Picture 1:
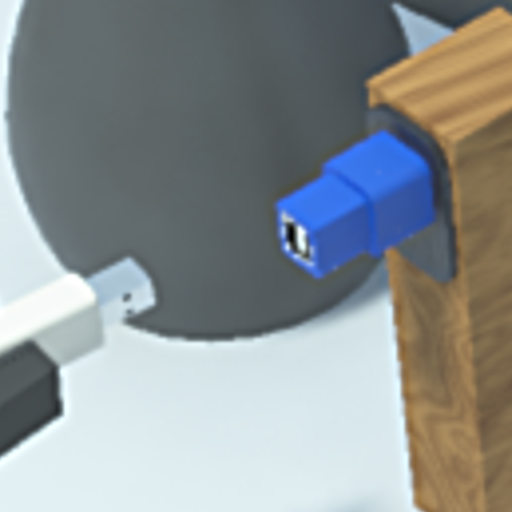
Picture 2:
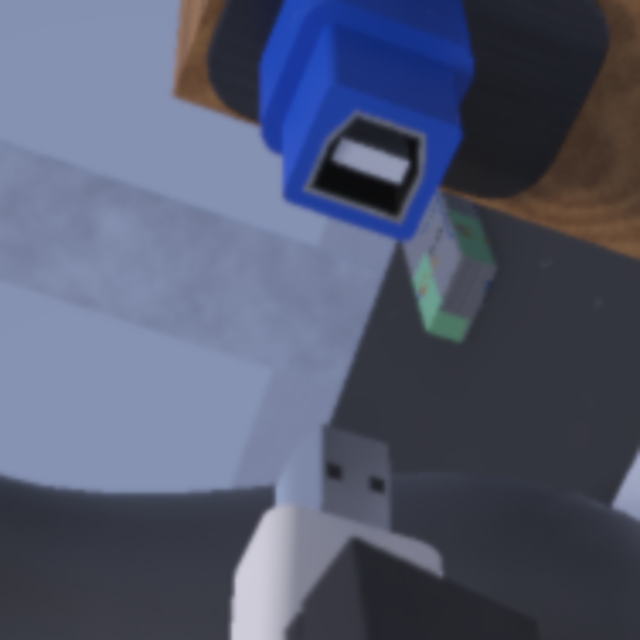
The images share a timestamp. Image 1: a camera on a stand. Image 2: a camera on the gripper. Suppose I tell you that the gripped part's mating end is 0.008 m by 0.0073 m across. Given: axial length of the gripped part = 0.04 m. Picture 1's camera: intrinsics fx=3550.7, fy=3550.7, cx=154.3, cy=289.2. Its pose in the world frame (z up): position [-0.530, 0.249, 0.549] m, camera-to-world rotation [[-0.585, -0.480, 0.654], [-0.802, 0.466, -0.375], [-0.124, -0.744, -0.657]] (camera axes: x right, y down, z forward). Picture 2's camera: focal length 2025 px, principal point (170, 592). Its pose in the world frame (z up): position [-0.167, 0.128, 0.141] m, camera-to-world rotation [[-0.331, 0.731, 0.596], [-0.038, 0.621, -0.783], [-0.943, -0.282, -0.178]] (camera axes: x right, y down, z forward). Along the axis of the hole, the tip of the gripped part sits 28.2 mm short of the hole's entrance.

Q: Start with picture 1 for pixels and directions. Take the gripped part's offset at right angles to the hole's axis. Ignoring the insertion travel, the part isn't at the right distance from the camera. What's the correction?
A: Bring it closer to the camera.
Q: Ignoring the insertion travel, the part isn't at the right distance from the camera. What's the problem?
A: It's too far from the camera.
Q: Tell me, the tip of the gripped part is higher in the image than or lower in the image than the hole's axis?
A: higher
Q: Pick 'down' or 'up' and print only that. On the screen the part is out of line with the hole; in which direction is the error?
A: up
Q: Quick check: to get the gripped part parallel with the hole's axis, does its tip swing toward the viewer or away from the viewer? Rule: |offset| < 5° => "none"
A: none
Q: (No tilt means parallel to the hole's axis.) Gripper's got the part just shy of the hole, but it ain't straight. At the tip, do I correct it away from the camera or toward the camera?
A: Away
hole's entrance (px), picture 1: (297, 240)
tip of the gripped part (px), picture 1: (143, 282)
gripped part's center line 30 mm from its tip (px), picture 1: (9, 349)
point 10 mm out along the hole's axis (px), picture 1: (256, 264)
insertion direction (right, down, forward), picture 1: [0.80, -0.47, 0.38]
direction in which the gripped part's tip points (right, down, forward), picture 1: [0.85, -0.42, 0.33]
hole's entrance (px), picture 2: (371, 165)
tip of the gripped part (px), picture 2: (338, 466)
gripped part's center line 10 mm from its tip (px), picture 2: (337, 548)
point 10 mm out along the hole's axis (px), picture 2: (375, 220)
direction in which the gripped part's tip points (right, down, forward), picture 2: [0.07, -0.68, 0.73]
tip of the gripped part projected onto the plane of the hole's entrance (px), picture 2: (330, 287)
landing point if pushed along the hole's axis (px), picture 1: (259, 215)
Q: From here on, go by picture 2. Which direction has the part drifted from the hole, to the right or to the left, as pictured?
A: It has drifted to the left.
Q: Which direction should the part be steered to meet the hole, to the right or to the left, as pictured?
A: It should be steered to the right.
